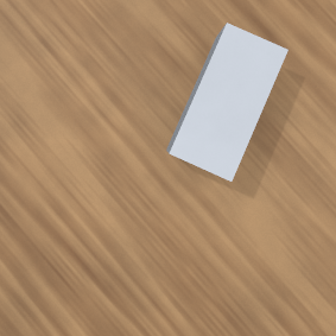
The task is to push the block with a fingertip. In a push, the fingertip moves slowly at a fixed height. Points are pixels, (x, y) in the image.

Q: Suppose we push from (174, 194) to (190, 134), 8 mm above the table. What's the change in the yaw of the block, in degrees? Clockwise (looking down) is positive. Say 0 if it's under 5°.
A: 15
